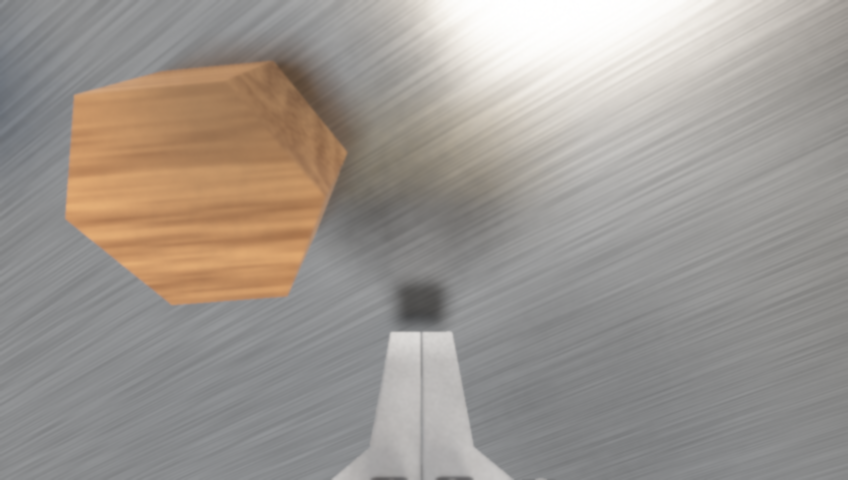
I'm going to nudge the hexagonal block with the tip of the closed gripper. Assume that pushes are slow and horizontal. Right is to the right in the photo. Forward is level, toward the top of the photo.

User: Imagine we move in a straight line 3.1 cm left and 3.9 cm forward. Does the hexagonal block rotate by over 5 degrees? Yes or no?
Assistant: No

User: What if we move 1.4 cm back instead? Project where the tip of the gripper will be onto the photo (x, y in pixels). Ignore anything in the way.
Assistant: (421, 392)

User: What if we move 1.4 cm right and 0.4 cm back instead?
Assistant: (474, 368)
